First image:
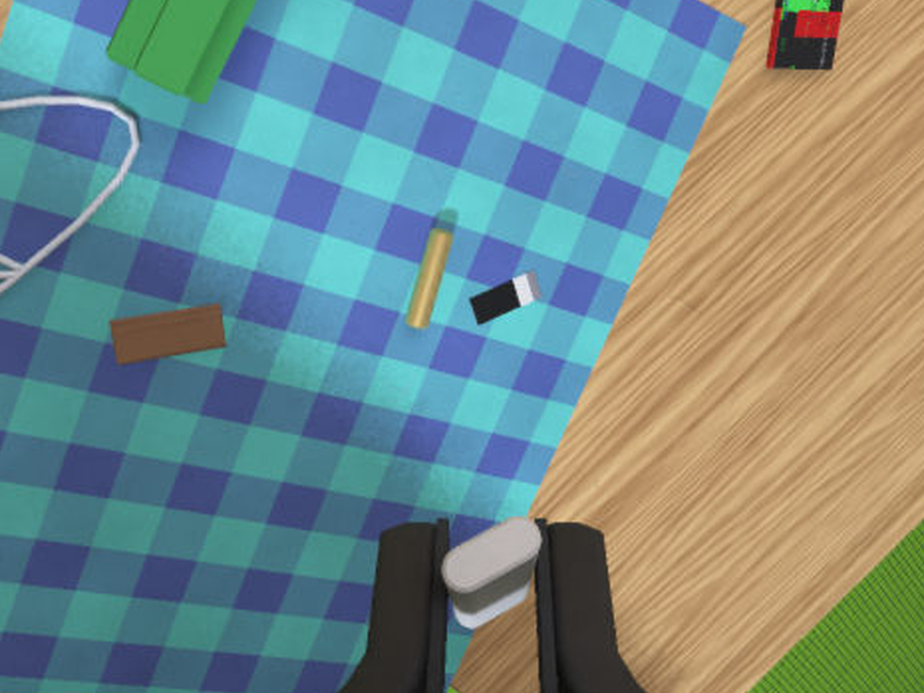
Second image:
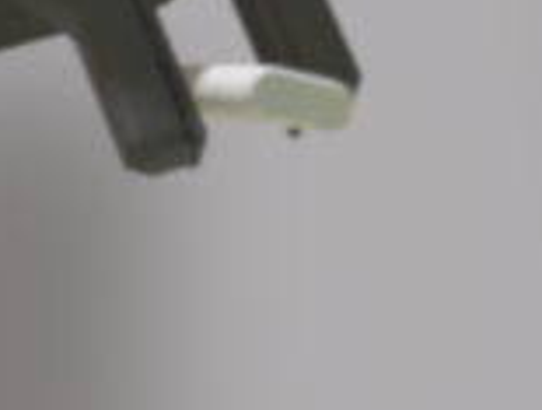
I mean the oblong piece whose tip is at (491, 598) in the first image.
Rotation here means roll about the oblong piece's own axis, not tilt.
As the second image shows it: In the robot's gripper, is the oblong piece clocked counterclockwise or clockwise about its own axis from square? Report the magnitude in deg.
Clockwise, 29 deg
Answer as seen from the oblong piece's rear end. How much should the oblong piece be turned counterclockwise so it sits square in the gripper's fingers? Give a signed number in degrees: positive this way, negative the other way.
-29
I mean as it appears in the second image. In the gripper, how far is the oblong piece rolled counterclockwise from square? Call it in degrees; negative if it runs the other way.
-29
